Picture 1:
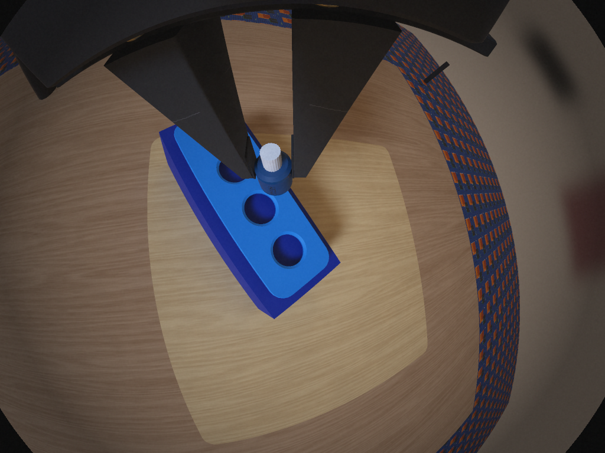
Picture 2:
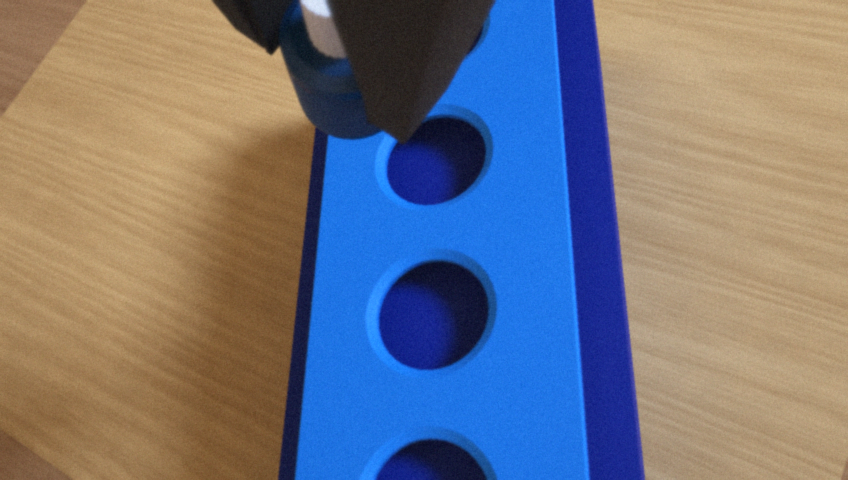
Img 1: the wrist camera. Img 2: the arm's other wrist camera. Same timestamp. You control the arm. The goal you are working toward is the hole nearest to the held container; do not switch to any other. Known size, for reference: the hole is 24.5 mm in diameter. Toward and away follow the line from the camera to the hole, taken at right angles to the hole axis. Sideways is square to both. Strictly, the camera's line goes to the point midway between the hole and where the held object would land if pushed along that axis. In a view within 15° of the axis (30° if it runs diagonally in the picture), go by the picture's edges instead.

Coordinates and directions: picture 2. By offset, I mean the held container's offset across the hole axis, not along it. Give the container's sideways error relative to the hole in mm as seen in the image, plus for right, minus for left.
-7.7 mm
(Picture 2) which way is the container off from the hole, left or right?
left
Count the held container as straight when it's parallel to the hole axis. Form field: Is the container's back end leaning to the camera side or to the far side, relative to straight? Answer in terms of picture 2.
The back end leans 19.2° to the camera side.
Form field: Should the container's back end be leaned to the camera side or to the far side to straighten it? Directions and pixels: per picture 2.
The back end should be leaned 19.2° to the far side.
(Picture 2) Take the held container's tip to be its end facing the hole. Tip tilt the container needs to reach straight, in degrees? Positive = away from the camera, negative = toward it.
-19.2°
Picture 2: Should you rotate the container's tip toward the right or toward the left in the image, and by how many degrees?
Toward the right, 10.2°
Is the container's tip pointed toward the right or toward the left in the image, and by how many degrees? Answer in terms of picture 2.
Toward the left, 10.2°
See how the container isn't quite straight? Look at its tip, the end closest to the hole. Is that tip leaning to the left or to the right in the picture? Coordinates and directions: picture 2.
Left
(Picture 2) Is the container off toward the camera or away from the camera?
toward the camera
